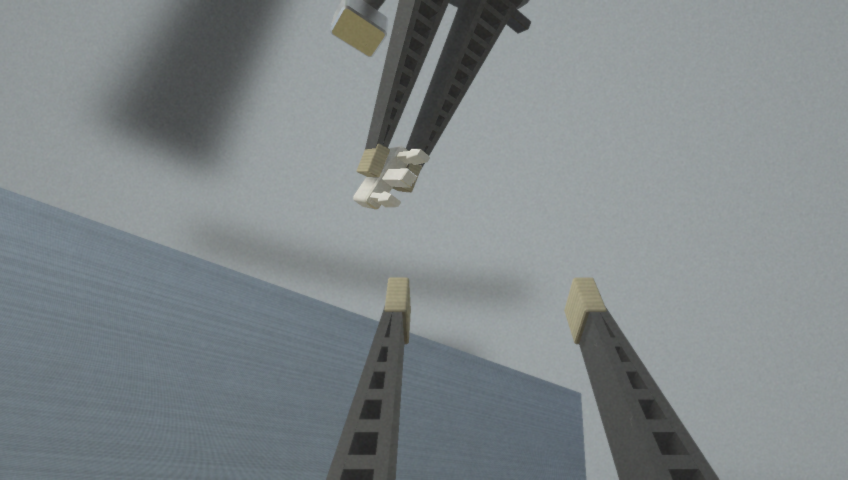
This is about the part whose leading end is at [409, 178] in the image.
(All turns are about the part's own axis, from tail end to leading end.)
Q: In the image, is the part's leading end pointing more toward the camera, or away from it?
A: Toward

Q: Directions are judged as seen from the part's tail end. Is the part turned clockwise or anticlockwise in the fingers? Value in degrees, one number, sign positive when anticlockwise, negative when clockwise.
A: 12
